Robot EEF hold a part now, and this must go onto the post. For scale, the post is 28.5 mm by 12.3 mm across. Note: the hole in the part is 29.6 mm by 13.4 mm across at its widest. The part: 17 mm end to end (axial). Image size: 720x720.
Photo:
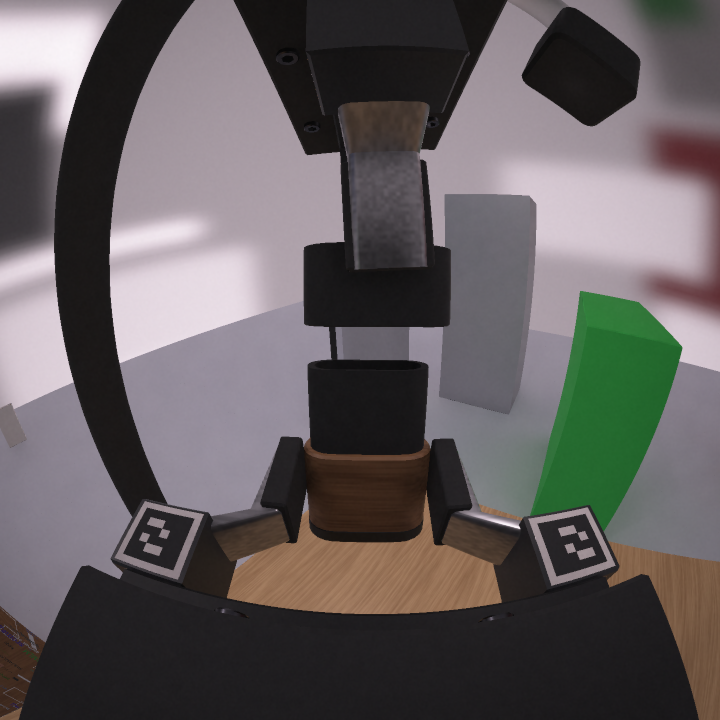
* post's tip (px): [368, 364]
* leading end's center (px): [377, 323]
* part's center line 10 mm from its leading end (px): [377, 279]
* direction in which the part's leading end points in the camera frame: [0.00, 0.98, 0.19]
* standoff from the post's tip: 9.7 mm
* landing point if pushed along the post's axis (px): [376, 366]
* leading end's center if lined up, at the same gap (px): [368, 323]
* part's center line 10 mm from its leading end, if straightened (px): [377, 279]
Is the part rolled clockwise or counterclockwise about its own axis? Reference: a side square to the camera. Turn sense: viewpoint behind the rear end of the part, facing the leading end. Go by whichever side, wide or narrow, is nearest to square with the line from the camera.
counterclockwise
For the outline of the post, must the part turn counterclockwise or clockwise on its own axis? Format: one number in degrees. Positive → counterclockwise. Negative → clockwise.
-4
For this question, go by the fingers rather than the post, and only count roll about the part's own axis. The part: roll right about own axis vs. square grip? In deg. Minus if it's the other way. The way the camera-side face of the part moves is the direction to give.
+4
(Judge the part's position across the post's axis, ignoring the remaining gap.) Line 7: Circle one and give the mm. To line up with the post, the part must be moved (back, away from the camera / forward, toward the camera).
Back, away from the camera, 1.8 mm
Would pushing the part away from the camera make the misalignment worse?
No
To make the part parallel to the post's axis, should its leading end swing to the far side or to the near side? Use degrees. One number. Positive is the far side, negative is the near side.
0
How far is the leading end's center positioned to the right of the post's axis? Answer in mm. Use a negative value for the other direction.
+2.1
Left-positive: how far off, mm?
-2.1 mm
